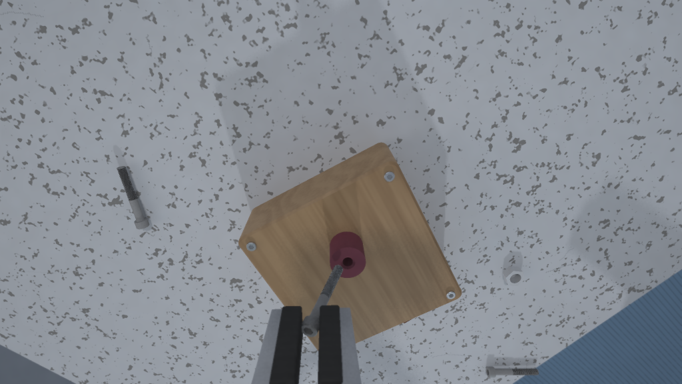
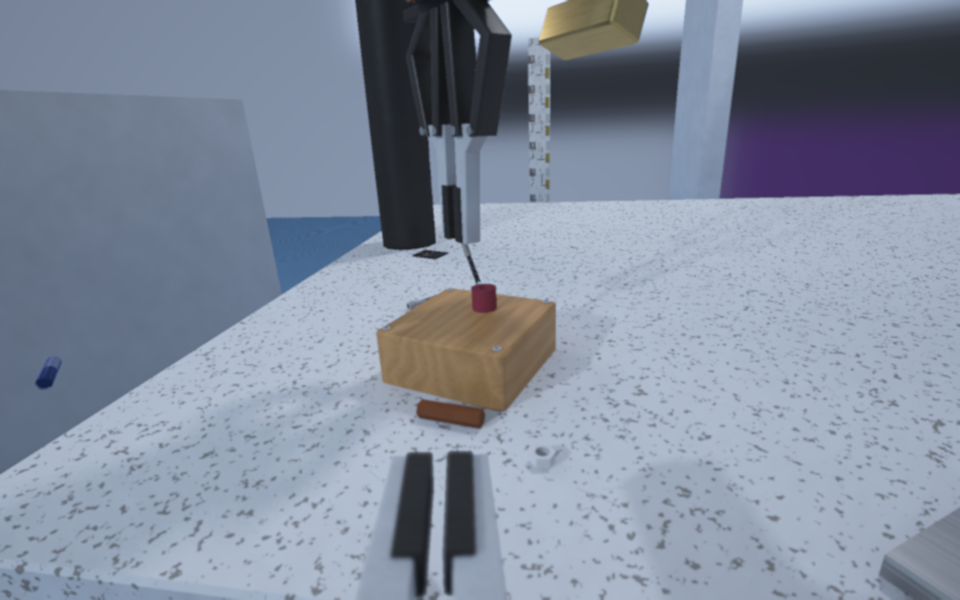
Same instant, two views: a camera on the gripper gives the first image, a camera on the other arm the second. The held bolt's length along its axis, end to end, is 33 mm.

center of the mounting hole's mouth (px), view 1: [347, 263]
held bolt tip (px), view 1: [338, 268]
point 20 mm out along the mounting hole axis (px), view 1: [350, 293]
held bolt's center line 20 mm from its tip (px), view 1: [321, 304]
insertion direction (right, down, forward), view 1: [-0.03, -0.38, 0.92]
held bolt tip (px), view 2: [478, 282]
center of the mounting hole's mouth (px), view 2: [483, 287]
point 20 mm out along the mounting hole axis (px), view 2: [482, 254]
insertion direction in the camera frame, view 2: [0.05, 0.94, 0.35]
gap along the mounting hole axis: 2.2 mm
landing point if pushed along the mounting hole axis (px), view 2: [478, 286]
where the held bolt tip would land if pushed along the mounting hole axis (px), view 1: [338, 265]
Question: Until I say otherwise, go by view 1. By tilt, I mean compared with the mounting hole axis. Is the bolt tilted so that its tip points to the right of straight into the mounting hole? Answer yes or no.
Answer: yes
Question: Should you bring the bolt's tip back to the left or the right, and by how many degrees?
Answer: The left, 20°
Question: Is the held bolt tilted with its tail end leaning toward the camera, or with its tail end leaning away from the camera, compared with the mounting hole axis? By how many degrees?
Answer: 6° away
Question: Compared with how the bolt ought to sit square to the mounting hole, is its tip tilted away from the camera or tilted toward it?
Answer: Toward it
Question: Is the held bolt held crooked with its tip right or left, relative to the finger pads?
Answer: right
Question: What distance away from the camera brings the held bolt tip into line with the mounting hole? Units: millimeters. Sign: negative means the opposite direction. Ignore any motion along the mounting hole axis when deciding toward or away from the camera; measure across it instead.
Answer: -0.8
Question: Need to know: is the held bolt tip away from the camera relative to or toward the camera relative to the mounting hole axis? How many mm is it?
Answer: 0.8 mm away
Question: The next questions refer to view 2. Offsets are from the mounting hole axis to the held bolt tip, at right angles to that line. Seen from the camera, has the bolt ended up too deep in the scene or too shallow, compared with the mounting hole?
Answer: Too deep
